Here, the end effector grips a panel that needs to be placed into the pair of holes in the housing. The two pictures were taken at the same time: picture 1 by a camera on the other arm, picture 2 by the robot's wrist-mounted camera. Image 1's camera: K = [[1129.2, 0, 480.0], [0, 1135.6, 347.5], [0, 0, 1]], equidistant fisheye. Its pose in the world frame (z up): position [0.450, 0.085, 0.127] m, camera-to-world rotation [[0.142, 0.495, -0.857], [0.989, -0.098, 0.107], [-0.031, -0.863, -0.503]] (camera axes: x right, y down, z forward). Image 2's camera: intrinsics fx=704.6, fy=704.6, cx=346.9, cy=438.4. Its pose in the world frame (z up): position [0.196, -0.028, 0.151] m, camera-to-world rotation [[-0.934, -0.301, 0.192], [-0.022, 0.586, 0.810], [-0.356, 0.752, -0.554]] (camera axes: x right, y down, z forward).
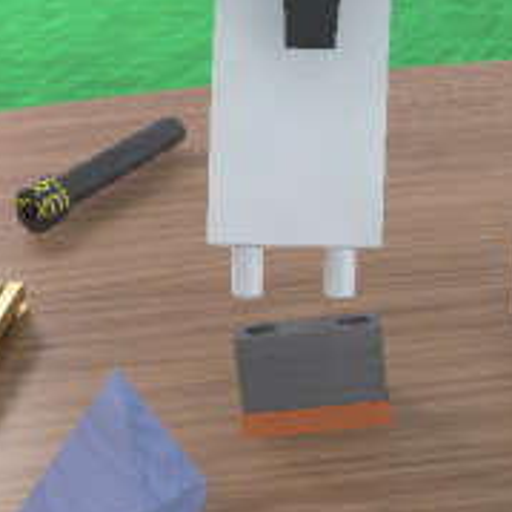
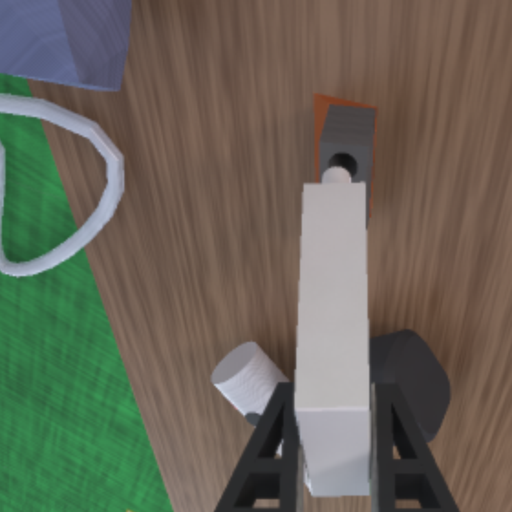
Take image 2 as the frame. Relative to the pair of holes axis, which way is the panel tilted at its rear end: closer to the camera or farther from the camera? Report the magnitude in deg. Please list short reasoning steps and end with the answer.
If it were straight, the panel would be seen about 37° from end-on
It's seen about 43° from end-on
Its rear end leans 43 - 37 = 6° farther from the camera, so its leading end points closer to the camera
So: farther, 6°
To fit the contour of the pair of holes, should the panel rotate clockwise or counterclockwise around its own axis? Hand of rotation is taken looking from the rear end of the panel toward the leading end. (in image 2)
clockwise
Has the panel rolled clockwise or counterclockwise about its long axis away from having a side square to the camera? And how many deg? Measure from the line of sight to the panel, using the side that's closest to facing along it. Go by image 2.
counterclockwise, 3°
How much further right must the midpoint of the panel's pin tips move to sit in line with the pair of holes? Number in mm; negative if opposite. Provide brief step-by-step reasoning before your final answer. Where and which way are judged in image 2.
Leading end at [338, 210], pair of holes at [342, 202]
Gap along the axis ≈ 6.2 mm
Pushed straight in, it lands at [342, 193]
Its miss has a component of 2.0 px left
Scale that way ≈ 4.25 px/mm
Offset = 2.0 / 4.25 = 0.5 mm
So: 0.5
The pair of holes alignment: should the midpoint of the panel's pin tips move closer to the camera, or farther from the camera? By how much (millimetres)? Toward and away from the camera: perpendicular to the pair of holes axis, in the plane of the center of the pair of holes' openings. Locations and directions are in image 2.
farther, 2.2 mm
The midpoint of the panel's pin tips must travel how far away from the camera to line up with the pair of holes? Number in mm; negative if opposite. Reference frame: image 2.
2.2
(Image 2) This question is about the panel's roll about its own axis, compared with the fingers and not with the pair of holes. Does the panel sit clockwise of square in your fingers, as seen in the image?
No
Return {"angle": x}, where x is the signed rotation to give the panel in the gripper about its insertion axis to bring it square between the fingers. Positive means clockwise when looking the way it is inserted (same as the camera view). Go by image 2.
{"angle": 3}
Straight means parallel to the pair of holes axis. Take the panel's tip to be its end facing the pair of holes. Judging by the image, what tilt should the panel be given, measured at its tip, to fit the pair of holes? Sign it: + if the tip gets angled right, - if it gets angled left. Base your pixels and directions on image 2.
9°
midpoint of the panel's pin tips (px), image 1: [293, 297]
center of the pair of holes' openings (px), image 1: [307, 325]
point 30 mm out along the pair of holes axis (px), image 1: [292, 179]
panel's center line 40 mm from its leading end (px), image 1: [298, 98]
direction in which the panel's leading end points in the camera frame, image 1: [-0.04, 0.99, 0.15]
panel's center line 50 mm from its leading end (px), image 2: [337, 393]
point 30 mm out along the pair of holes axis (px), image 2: [323, 287]
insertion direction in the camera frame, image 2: [0.13, -0.80, 0.58]
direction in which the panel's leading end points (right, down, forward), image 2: [0.00, -0.87, 0.49]
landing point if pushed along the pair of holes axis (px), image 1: [296, 326]
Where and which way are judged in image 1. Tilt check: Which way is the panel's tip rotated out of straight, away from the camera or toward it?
The tip is rotated 7° toward the camera.
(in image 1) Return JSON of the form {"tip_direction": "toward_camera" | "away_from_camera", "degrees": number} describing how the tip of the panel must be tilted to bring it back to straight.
{"tip_direction": "away_from_camera", "degrees": 7}
